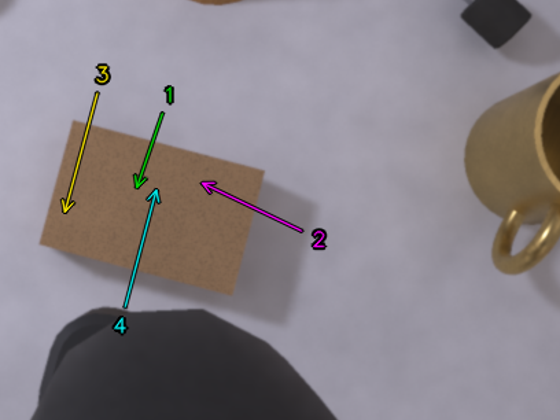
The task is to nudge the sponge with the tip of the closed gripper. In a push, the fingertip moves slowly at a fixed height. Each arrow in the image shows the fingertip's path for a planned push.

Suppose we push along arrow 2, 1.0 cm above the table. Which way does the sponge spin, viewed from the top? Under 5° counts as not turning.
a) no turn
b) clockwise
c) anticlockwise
c

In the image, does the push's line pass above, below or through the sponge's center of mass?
Above it

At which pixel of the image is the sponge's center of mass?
(152, 209)

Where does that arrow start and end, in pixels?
From (301, 230) to (202, 183)
